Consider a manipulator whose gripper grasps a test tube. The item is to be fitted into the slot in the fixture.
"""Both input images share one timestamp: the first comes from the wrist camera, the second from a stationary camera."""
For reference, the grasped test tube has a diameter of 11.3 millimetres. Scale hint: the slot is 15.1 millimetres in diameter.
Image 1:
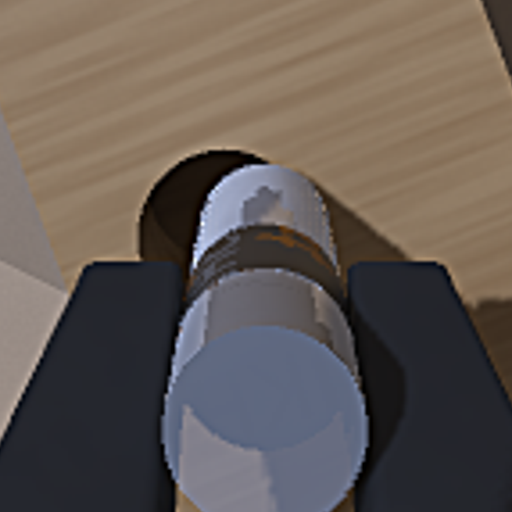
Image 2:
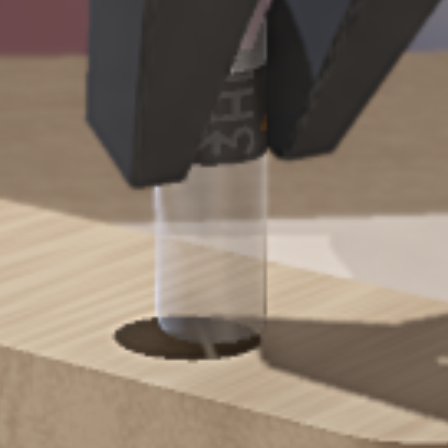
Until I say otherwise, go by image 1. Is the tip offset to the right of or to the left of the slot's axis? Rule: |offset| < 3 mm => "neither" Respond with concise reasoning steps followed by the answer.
Tip at [264, 225], slot at [223, 236]
Gap along the axis ≈ 0.4 mm
Pushed straight in, it lands at [264, 224]
Its miss has a component of 42.1 px right
Scale that way ≈ 11.37 px/mm
Offset = 42.1 / 11.37 = 3.7 mm
=> Right
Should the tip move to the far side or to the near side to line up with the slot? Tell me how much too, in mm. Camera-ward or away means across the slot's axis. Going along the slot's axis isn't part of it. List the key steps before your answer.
Image 1: tip at [264, 225], slot at [223, 236]
Image 2: tip at [212, 326], slot at [187, 337]
Let g be the gap along the axis, d the offset away from image 1's camera, and s the offset to the right in image 1
s ≈ 3.7 mm
In image 1 it looks -0.7 mm out along the axis: 0.29 g + 0.96 d - 0.06 s = -0.7
In image 2 it looks 1.2 mm out along the axis: 0.95 g - 0.24 d + 0.19 s = 1.2
Solving: g = 0.4 mm, d = -0.6 mm
=> 0.6 mm to the far side
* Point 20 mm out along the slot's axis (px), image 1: [226, 321]
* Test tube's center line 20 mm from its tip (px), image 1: [264, 309]
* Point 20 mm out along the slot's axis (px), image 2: [192, 150]
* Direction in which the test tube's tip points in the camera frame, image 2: [-0.02, 0.95, 0.31]
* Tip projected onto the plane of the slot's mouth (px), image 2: [212, 330]
